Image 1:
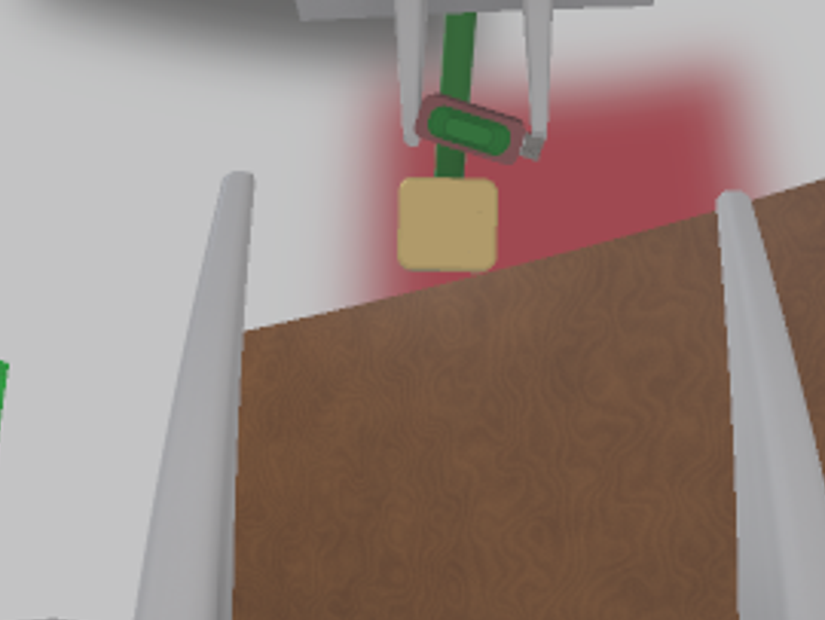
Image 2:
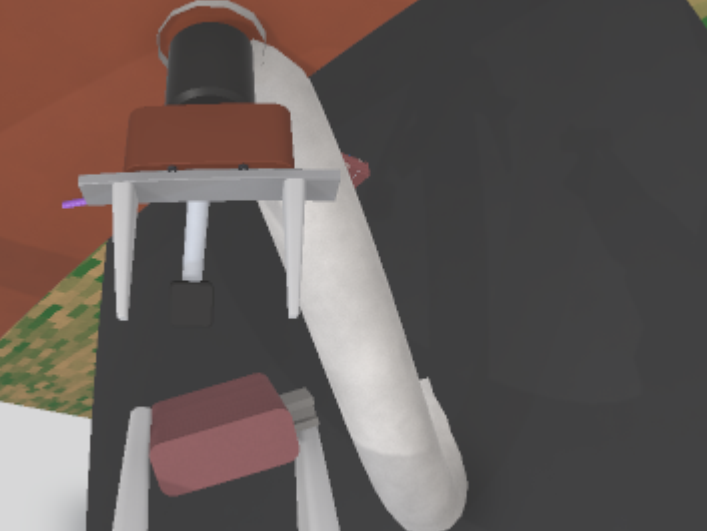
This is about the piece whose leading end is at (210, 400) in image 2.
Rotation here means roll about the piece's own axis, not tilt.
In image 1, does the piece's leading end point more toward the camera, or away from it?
Toward
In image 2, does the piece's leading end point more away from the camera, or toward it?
Away
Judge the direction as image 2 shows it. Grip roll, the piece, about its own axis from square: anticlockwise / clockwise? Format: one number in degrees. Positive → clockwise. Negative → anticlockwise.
-20
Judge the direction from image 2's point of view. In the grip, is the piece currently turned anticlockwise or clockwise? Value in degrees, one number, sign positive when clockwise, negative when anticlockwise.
-20
